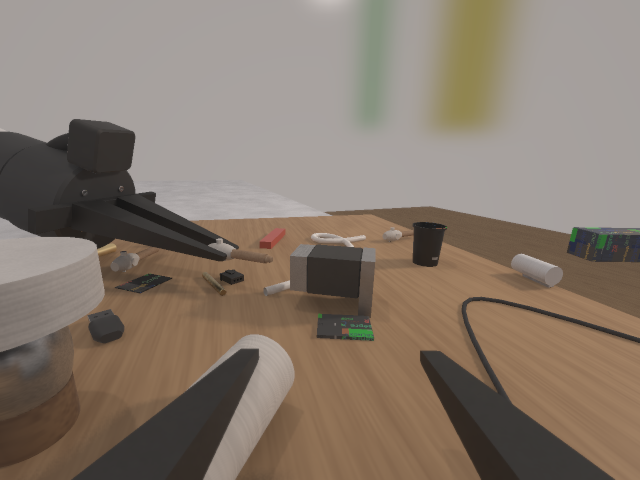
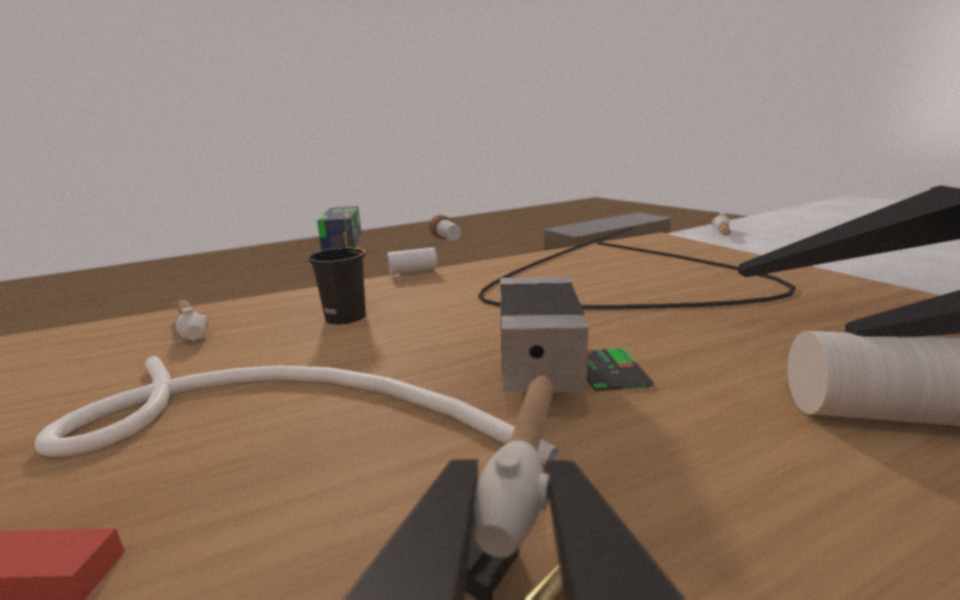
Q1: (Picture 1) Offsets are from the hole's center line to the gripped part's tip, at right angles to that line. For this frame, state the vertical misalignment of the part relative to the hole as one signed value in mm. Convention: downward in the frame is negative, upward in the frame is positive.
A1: -1 mm

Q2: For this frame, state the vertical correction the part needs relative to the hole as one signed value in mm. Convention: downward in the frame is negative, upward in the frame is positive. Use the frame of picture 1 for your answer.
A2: +1 mm

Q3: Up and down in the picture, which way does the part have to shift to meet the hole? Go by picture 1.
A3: Up

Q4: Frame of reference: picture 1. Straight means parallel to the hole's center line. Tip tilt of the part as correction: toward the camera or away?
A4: As correction, the tip should be tilted 13° away from the camera.

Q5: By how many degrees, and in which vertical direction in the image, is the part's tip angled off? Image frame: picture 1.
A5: 3° down

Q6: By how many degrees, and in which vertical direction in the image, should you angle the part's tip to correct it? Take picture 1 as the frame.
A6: 3° up
